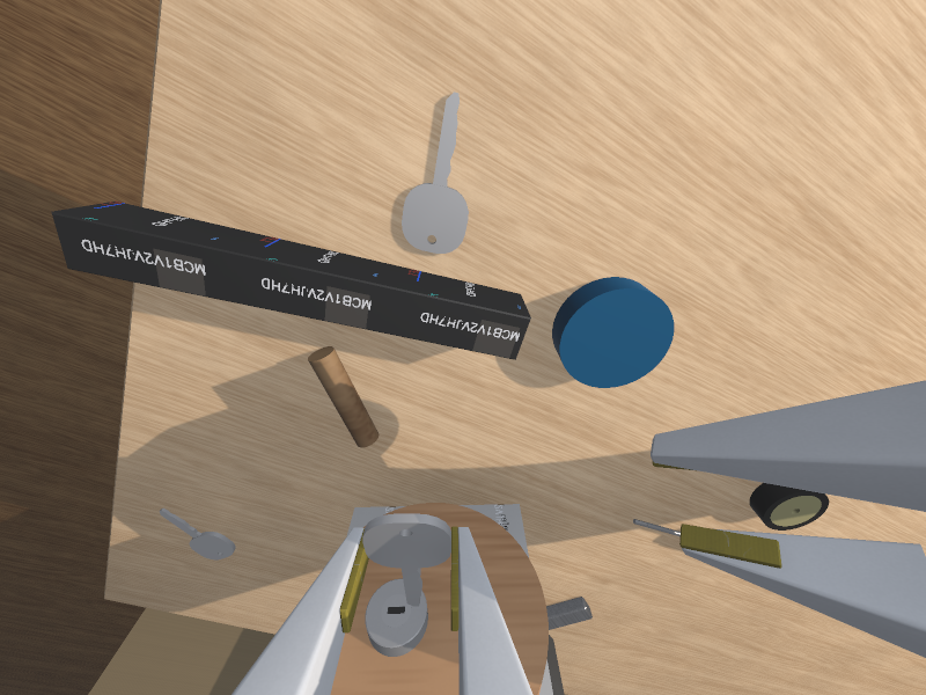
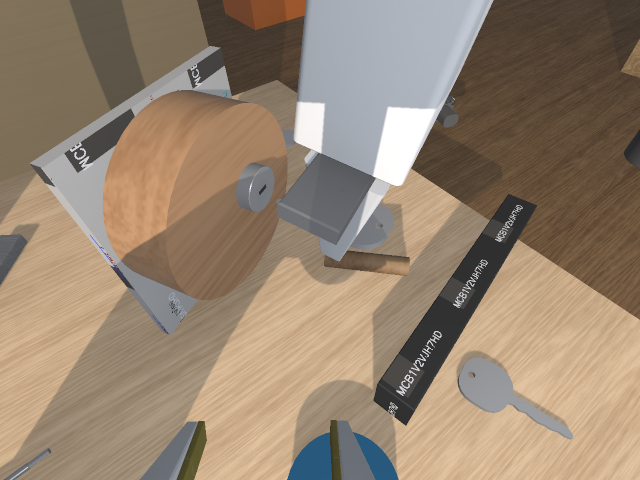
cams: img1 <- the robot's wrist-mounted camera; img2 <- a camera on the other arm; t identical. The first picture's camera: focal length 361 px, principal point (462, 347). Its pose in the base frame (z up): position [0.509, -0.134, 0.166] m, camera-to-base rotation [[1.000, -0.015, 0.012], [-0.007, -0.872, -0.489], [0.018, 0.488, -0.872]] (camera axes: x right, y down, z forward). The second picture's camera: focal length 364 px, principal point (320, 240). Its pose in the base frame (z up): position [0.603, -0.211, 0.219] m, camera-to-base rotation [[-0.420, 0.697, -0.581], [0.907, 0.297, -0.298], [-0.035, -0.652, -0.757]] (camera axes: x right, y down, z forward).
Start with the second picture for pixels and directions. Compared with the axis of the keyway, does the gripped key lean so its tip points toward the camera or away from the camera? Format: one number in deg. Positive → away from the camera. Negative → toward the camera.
5

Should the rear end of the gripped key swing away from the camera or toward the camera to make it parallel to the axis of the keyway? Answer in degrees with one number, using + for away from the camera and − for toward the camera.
5

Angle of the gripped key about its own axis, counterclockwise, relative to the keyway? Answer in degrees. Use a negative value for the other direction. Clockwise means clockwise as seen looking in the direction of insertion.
0

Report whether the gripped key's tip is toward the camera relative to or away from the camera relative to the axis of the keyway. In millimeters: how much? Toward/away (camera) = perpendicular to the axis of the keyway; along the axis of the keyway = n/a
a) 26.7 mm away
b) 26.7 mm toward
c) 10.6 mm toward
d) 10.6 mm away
c

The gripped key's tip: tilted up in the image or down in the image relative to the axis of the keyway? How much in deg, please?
Down, 2°

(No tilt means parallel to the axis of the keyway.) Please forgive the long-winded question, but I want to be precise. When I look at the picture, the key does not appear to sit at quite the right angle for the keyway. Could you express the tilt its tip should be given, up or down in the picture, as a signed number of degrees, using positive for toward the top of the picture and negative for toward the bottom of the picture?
+2°
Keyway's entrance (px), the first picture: (396, 610)
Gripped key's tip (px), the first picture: (416, 603)
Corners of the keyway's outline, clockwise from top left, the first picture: (388, 607), (405, 606), (404, 613), (387, 614)
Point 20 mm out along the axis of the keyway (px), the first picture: (391, 584)
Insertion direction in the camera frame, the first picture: [0.01, 0.87, 0.49]
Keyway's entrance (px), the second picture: (262, 189)
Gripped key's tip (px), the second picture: (277, 202)
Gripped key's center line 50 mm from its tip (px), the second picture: (368, 225)
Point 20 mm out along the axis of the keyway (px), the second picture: (294, 199)
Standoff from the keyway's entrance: 15.5 mm
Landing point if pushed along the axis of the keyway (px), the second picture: (251, 194)
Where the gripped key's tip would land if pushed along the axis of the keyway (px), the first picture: (418, 623)
